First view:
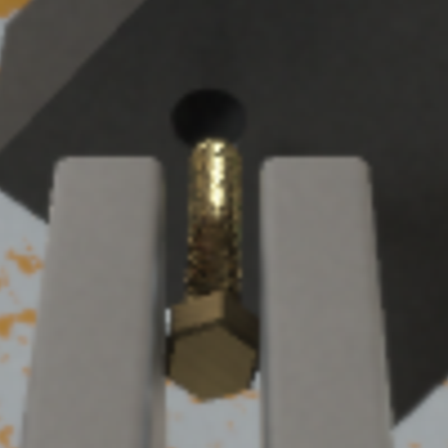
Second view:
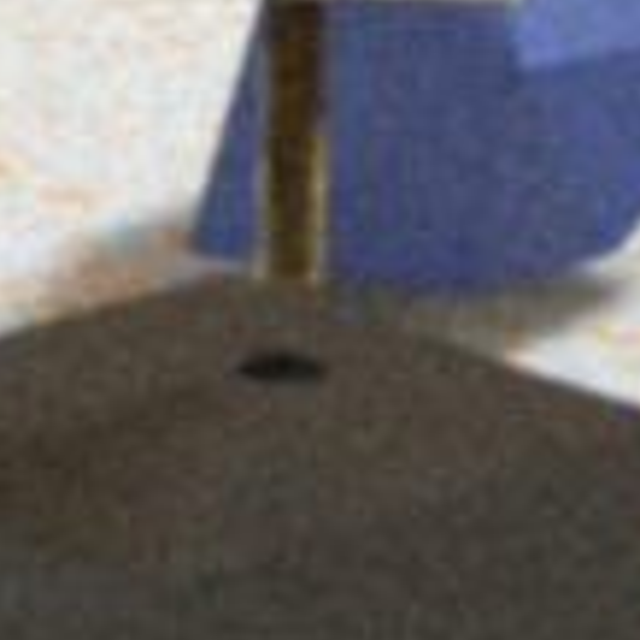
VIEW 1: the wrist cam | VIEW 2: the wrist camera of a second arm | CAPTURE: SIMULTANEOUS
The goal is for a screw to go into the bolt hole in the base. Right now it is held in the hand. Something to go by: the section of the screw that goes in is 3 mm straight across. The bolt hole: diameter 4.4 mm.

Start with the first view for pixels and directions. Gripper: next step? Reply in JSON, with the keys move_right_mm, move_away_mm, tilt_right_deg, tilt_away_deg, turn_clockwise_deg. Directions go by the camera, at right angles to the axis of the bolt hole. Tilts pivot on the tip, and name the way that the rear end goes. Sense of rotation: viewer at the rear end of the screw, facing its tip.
{"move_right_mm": -0.4, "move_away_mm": 0.3, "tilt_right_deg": 0, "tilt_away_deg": 0, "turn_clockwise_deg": 0}
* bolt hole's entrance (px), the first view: (209, 122)
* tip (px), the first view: (215, 160)
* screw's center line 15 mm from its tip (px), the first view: (212, 323)
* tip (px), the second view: (288, 274)
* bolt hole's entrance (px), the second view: (280, 366)
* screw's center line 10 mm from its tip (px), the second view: (294, 55)
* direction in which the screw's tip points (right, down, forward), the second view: [-0.02, 0.95, 0.31]
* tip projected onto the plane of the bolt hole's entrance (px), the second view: (286, 369)
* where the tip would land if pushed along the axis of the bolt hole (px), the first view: (216, 118)
